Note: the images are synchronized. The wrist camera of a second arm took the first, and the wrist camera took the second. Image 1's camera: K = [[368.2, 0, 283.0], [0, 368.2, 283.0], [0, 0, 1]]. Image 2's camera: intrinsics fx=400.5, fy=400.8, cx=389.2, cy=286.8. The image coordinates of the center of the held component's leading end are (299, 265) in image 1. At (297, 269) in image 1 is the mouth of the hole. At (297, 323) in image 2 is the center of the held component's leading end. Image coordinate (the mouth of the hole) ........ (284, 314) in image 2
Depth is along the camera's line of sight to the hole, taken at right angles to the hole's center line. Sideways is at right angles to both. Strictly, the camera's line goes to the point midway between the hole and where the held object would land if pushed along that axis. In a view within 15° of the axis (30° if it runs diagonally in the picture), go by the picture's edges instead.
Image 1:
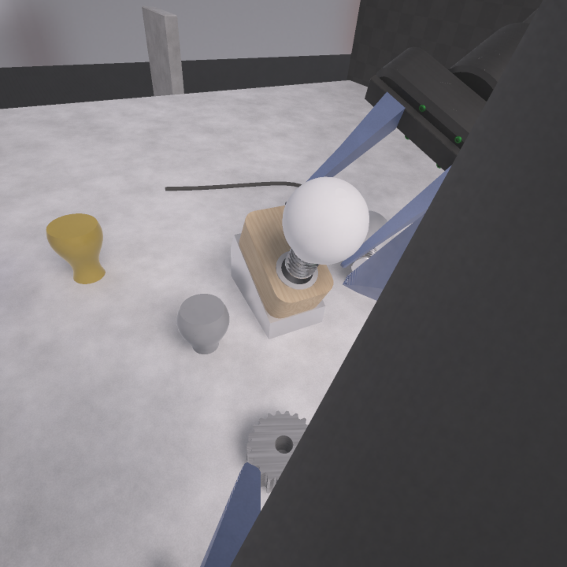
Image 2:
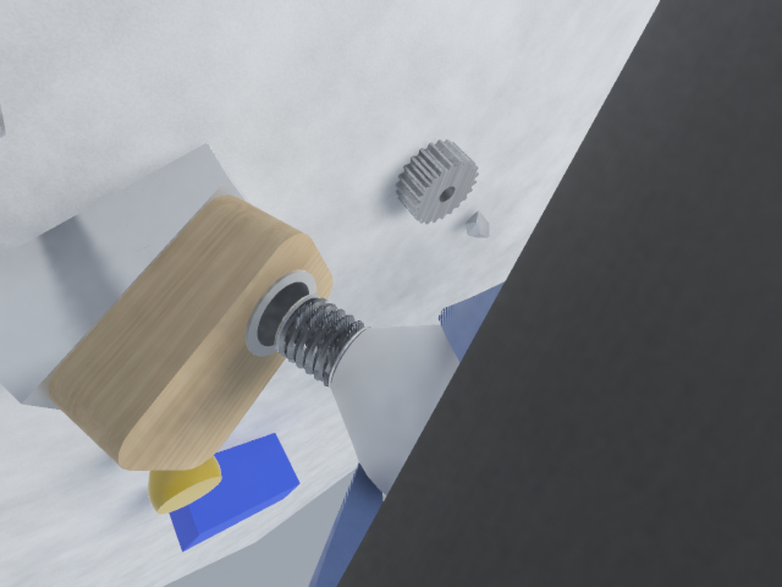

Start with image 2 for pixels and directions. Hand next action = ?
It's lined up and straight, so guide it straight in.
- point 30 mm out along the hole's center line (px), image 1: (308, 250)
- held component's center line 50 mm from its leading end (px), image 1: (320, 229)
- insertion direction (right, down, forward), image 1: [-0.25, 0.44, 0.86]
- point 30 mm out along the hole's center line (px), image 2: (349, 355)
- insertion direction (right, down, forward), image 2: [-0.83, -0.46, 0.31]
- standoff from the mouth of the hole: 6.5 mm
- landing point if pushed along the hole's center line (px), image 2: (284, 314)
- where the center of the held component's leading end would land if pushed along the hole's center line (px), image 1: (297, 269)
